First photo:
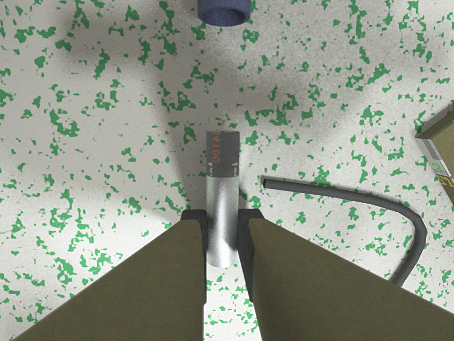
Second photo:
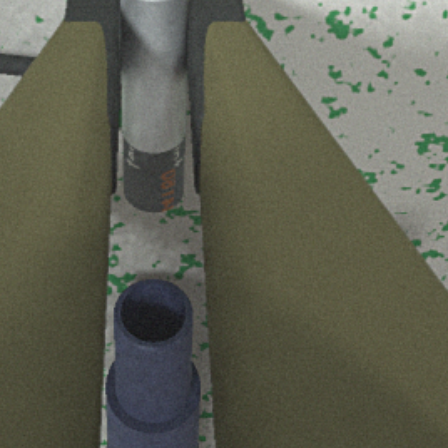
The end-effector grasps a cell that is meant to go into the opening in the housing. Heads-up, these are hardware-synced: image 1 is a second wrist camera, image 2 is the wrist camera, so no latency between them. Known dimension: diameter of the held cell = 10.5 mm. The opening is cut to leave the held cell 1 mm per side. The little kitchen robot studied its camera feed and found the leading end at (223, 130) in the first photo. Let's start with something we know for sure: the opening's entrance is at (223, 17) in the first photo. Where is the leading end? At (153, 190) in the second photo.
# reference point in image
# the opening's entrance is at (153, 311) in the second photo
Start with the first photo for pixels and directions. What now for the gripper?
It's lined up and straight, so push it straight in.
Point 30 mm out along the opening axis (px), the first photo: (223, 123)
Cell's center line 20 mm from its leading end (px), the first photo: (222, 192)
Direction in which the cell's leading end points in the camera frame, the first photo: [0.01, -0.98, -0.19]
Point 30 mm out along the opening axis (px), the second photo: (153, 198)
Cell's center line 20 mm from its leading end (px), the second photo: (154, 101)
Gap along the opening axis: 32.2 mm
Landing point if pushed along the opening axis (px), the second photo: (153, 312)
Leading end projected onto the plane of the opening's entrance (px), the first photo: (224, 17)
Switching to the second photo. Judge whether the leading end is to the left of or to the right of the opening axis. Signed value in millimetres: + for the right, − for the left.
0.0
